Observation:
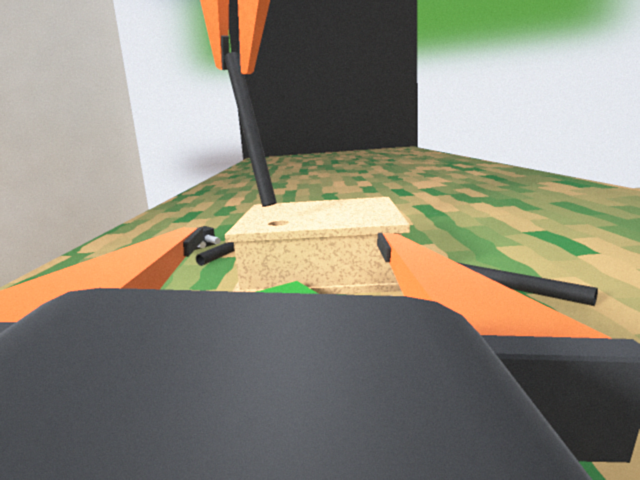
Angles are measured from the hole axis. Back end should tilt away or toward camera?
toward

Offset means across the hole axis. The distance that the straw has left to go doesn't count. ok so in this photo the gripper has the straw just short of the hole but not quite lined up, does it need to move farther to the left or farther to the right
farther to the right

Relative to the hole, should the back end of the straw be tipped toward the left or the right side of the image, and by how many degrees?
Toward the right side, 9 degrees

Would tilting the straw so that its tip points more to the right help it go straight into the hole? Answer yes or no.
no

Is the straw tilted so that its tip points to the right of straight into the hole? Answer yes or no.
yes
